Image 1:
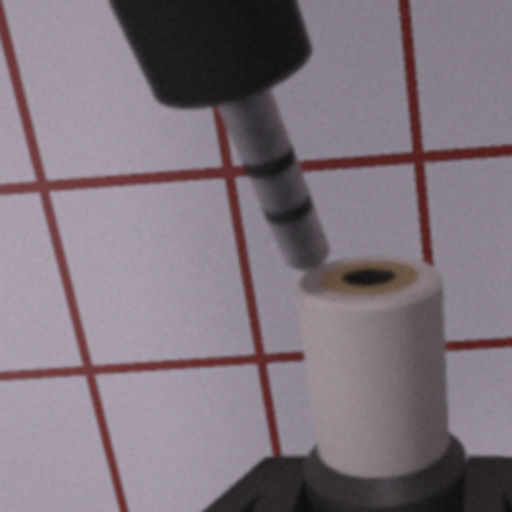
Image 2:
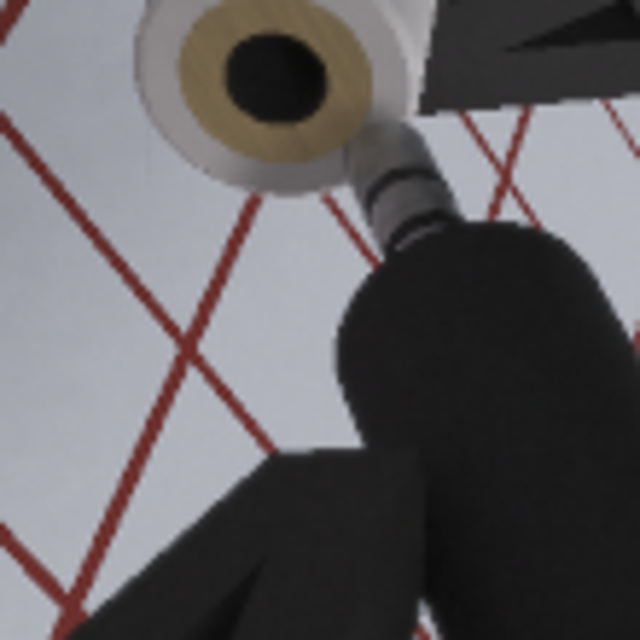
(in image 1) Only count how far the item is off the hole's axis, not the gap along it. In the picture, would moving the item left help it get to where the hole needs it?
No

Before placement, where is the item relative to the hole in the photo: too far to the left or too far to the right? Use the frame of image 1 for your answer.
It's too far to the left.

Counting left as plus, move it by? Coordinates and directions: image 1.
-4.3 mm

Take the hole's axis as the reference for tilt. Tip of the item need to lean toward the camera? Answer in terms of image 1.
Yes

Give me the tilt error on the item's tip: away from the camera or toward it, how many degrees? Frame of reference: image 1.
Away from the camera, 14°

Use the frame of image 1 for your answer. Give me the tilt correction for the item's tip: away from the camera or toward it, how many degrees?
Toward the camera, 14°

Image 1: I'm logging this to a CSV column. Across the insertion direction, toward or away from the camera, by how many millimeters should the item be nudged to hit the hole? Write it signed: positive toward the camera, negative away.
-2.2

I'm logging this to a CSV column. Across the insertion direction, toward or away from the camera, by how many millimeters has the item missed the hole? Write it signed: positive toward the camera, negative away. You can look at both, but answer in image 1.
2.2

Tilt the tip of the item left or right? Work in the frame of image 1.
Left
